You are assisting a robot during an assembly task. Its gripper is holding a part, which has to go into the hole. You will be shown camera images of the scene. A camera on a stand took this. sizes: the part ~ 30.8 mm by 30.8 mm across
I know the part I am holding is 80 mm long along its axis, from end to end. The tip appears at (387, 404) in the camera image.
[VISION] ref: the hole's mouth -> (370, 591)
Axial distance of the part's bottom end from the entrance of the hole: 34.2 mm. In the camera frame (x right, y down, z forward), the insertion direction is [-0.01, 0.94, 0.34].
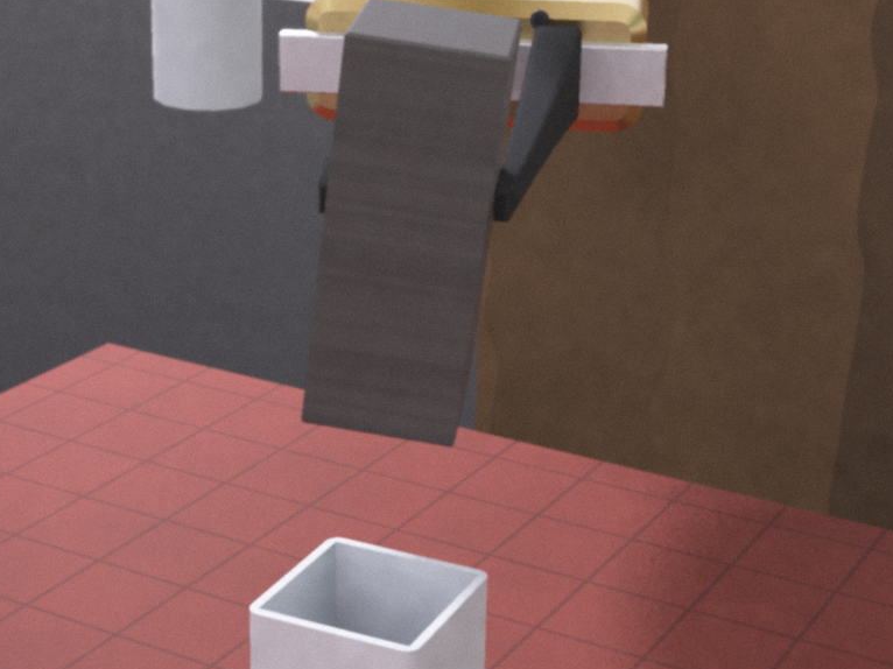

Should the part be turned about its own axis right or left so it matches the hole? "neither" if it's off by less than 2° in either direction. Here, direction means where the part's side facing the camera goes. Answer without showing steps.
left
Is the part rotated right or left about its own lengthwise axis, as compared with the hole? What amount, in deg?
18.6° right
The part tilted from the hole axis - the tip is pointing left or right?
left
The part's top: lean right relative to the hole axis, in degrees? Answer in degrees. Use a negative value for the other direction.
6.3
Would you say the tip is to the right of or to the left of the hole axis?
right
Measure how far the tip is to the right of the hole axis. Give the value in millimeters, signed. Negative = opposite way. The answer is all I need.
3.1
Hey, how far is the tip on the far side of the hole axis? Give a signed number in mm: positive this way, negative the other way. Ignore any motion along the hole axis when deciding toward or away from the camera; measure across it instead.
17.1
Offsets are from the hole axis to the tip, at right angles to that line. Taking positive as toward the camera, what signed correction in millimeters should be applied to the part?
+17.1 mm
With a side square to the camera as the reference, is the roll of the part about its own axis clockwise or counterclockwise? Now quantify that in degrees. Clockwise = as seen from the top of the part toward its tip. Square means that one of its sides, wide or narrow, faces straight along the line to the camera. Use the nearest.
4.6° clockwise
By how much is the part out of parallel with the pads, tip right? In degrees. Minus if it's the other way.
-6.6
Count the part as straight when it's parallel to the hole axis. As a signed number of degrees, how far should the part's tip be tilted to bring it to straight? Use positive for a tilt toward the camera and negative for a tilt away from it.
+3.2°
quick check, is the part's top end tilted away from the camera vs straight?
no
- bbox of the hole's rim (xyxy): [257, 541, 479, 646]
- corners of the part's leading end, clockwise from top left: (328, 364), (465, 386), (450, 447), (304, 422)
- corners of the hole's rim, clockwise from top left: (257, 608), (335, 541), (479, 574), (409, 646)
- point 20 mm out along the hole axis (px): (371, 502)
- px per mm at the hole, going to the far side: 2.3
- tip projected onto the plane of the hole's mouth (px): (385, 553)
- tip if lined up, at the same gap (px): (371, 436)
